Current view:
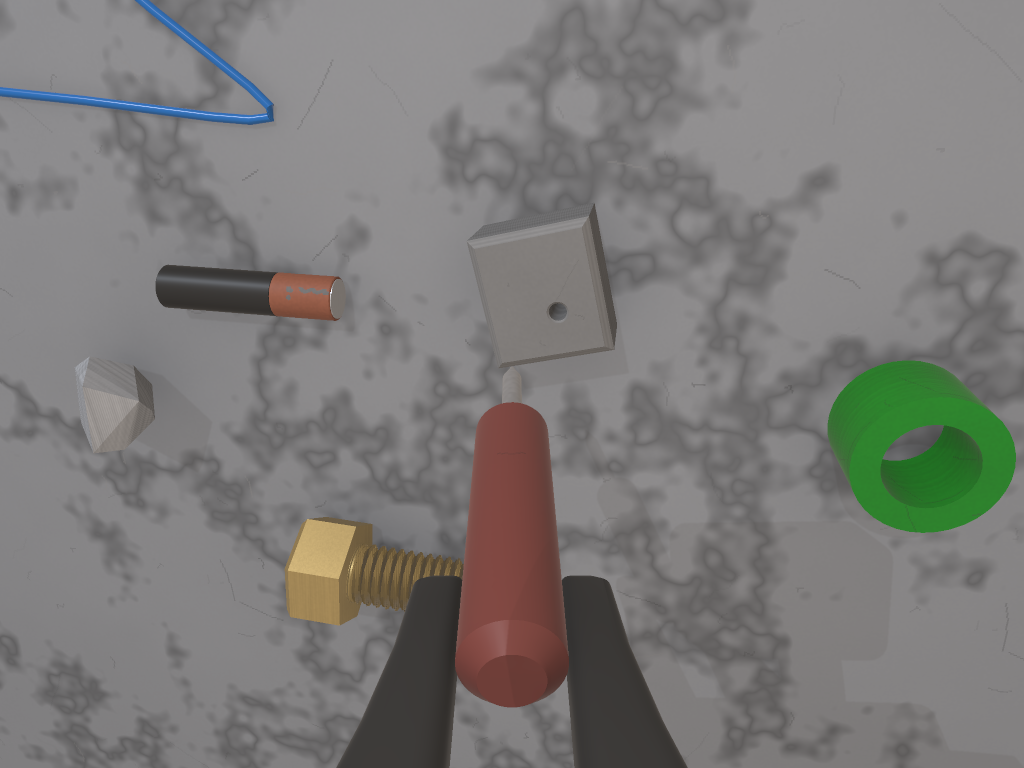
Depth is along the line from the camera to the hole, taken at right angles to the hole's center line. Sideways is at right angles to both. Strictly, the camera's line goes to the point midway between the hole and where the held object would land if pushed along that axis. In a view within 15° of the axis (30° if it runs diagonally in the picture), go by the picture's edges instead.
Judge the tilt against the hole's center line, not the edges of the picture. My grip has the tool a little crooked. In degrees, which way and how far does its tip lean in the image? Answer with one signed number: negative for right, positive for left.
10°
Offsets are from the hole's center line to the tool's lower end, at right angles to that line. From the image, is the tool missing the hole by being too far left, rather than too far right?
Yes
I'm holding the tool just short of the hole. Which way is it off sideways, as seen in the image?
Left.
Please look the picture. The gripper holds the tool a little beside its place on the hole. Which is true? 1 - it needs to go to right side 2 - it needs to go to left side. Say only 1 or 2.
1
